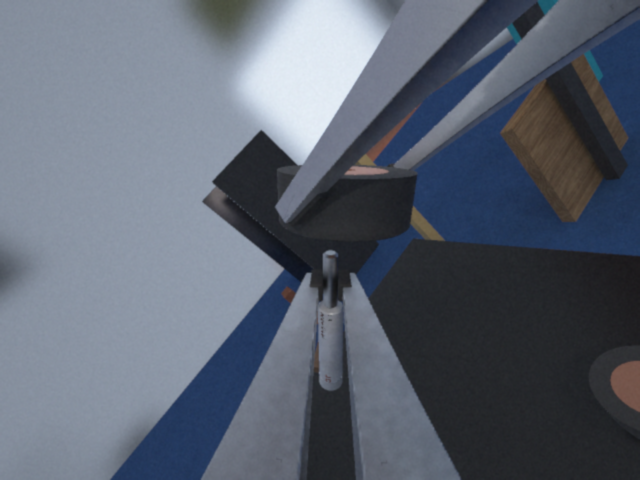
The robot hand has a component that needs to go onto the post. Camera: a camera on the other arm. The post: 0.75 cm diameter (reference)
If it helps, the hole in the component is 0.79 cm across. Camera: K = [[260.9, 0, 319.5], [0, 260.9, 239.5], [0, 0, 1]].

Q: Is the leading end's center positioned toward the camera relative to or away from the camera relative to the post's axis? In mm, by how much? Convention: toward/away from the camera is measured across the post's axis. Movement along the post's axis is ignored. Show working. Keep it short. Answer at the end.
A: Leading end at x=343, y=219, post at x=330, y=252
Gap along the axis ≈ 18.5 mm
Pushed straight on, it lands at x=342, y=257
Its miss has a component of 5.1 px toward the camera
Scale that way ≈ 0.92 px/mm
Offset = 5.1 / 0.92 = 5.5 mm
=> Toward, 5.5 mm

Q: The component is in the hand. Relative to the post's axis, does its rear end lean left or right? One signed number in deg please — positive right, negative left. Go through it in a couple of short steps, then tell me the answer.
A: Leading end at x=343, y=219
10 mm back along its center line: x=344, y=197
If it were straight, that would be at x=343, y=197
The difference has a component of 0.7 px right
At about 2.37 px/mm, that's 0.7 / 2.37 = 0.3 mm
Its rear end leans asin(0.3 / 10) = 2° that way, so its leading end points left
=> 2

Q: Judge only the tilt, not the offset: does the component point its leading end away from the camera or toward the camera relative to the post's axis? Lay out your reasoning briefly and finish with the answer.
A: Leading end at x=343, y=219
10 mm back along its center line: x=344, y=197
If it were straight, that would be at x=343, y=197
The difference has a component of 0.2 px away from the camera
At about 0.56 px/mm, that's 0.2 / 0.56 = 0.4 mm
Its rear end leans asin(0.4 / 10) = 2° that way, so its leading end points toward the camera
=> Toward
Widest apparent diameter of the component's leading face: 130 px
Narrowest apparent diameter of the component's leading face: 37 px
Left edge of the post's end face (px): x=325, y=252
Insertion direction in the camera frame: [0.02, 0.92, 0.38]
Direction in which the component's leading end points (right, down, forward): [-0.02, 0.94, 0.35]
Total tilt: 3 degrees
